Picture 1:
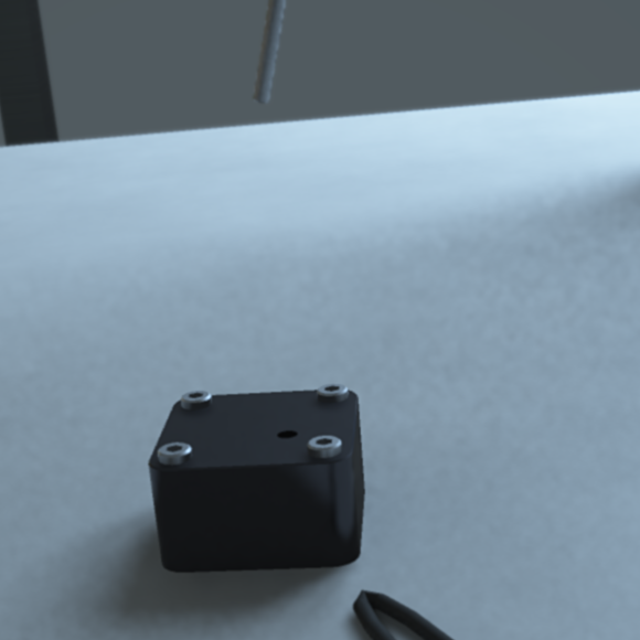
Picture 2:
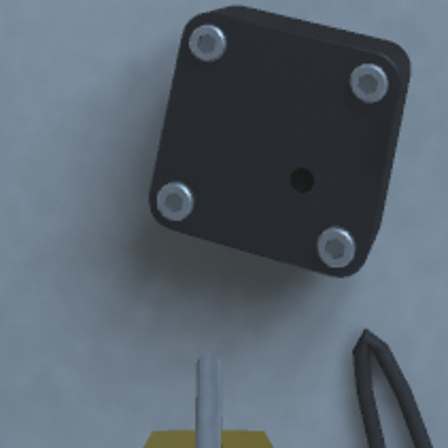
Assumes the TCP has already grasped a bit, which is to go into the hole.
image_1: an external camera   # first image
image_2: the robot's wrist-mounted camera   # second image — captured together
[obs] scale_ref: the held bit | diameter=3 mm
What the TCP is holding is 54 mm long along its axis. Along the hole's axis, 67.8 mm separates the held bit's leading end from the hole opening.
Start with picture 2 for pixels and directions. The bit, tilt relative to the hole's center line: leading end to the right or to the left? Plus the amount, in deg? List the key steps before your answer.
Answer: Leading end at [208, 364]
10 mm back along its center line: [208, 405]
If it were straight, that would be at [187, 395]
The difference has a component of 20.8 px to the right
At about 8.57 px/mm, that's 20.8 / 8.57 = 2.4 mm
Its rear end leans asin(2.4 / 10) = 14° that way, so its leading end points to the left
Answer: left, 14 deg

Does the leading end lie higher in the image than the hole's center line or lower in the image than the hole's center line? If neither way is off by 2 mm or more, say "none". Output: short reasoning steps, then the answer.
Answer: Leading end at [208, 364], hole at [302, 180]
Gap along the axis ≈ 67.8 mm
Pushed straight in, it lands at [302, 230]
Its miss has a component of 50.3 px toward the bottom of the picture
Scale that way ≈ 5.83 px/mm
Offset = 50.3 / 5.83 = 8.6 mm
Answer: lower

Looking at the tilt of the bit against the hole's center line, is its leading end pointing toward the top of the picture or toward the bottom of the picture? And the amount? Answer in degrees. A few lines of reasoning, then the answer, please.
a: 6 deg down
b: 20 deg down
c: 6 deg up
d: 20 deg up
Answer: Leading end at [208, 364]
10 mm back along its center line: [208, 405]
If it were straight, that would be at [187, 395]
The difference has a component of 9.4 px toward the bottom of the picture
At about 9.21 px/mm, that's 9.4 / 9.21 = 1.0 mm
Its rear end leans asin(1.0 / 10) = 6° that way, so its leading end points toward the top of the picture
Answer: c
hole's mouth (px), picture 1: [287, 434]
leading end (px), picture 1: [260, 101]
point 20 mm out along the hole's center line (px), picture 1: [278, 341]
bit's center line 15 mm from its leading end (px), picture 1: [274, 15]
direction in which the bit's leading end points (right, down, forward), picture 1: [-0.17, 0.88, 0.44]
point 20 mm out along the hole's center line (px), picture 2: [281, 205]
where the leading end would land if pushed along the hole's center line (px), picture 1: [292, 450]

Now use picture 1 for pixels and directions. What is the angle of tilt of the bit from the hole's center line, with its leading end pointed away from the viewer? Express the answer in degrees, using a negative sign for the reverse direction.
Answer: +5

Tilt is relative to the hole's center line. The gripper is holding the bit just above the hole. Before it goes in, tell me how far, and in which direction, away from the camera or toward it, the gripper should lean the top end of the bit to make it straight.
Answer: 5 degrees, away from the camera

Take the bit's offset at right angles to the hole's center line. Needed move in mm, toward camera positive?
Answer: -8.6 mm
